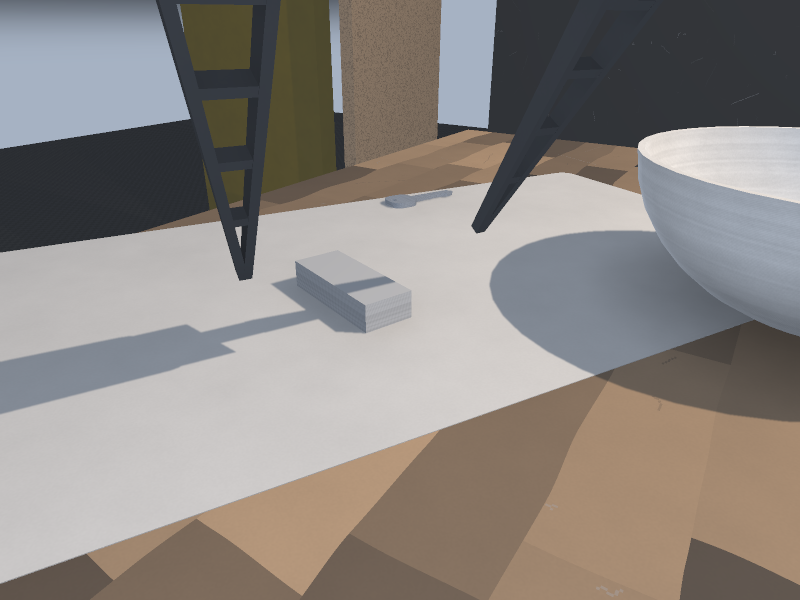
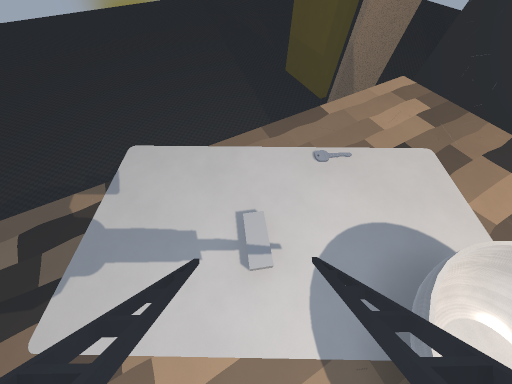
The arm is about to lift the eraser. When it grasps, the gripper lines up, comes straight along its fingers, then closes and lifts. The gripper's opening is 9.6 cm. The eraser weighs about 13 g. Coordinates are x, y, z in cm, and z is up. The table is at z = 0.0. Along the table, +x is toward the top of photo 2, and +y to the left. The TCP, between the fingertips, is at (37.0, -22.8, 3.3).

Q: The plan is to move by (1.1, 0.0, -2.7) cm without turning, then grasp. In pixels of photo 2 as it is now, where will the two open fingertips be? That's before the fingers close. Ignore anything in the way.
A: (208, 255) and (302, 253)

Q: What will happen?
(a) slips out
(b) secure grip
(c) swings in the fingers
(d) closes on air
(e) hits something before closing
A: b

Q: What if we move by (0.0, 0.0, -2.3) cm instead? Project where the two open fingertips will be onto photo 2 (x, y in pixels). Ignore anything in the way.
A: (205, 265) and (305, 264)
